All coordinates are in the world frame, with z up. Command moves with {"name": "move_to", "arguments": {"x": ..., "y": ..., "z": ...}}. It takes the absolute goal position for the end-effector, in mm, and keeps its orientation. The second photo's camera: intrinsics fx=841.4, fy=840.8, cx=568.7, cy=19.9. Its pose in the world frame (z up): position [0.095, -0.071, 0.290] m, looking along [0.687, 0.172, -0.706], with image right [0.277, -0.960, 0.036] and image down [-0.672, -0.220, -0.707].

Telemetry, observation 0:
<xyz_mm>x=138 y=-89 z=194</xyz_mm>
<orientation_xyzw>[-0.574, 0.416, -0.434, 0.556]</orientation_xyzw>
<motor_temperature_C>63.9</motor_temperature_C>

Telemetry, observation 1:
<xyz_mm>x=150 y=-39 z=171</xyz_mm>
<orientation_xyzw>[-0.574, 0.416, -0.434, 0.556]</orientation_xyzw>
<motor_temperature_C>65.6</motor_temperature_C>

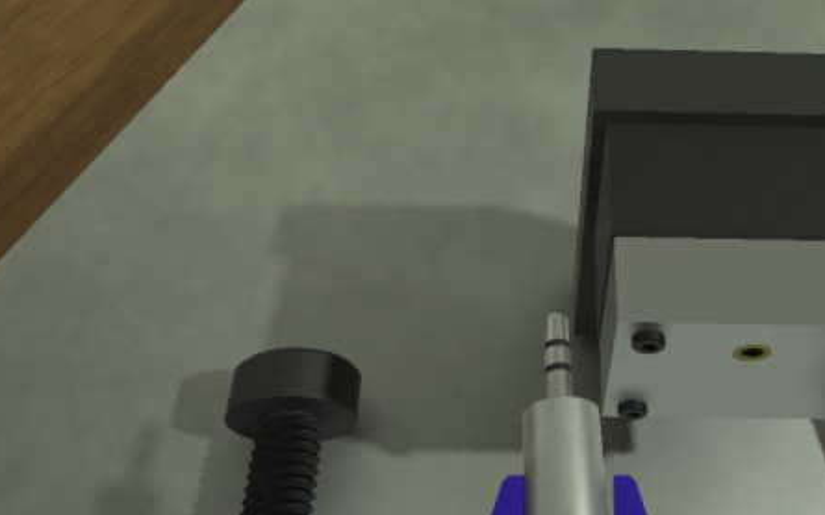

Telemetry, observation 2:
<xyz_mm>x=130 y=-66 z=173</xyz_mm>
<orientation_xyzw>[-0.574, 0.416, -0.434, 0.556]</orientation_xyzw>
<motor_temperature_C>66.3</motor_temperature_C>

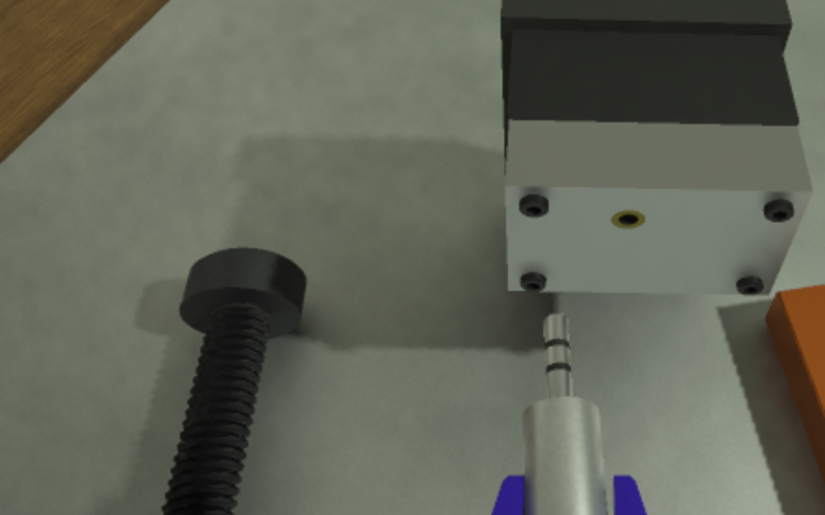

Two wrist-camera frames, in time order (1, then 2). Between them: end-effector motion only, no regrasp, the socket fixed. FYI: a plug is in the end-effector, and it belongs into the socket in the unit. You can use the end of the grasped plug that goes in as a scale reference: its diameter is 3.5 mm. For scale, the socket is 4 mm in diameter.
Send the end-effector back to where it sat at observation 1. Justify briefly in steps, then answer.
Now at x=130 y=-66 z=173
Move by x=20 y=27 z=-2
x: 130 + 20 = 150
y: -66 + 27 = -39
z: 173 - 2 = 171
=> {"name": "move_to", "arguments": {"x": 150, "y": -39, "z": 171}}

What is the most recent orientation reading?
[-0.574, 0.416, -0.434, 0.556]

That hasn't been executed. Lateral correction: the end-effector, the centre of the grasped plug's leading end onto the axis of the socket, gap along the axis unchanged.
{"name": "move_to", "arguments": {"x": 134, "y": -80, "z": 148}}
